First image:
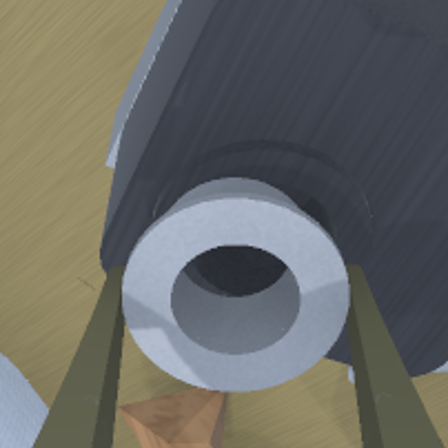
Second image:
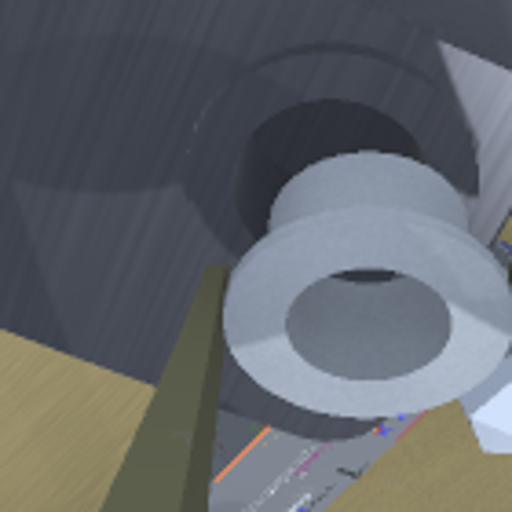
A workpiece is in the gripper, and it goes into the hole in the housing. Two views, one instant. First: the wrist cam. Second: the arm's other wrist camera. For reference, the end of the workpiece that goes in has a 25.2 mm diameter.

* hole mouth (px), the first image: (262, 243)
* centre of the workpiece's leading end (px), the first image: (234, 247)
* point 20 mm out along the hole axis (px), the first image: (266, 324)
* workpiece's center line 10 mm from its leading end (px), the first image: (235, 278)
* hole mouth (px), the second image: (331, 189)
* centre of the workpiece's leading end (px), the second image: (368, 229)
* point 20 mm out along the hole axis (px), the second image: (327, 276)
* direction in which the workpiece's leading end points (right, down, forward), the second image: [-0.02, -0.62, 0.78]
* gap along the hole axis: 4.9 mm
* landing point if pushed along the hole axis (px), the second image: (368, 209)
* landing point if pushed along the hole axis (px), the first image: (234, 229)

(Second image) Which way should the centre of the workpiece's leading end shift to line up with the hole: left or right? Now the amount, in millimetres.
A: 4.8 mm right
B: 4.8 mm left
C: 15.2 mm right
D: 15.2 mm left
B

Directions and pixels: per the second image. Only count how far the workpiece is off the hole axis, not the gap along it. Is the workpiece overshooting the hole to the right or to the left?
right

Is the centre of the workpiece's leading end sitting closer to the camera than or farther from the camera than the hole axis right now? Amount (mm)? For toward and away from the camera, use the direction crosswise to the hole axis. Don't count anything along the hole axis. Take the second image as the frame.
3.0 mm farther

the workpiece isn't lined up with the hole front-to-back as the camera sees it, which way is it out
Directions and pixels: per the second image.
back, away from the camera

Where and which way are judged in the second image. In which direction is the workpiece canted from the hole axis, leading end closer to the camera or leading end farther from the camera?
closer

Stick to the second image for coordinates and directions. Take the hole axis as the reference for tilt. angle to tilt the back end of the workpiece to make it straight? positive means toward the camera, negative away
+10.5°
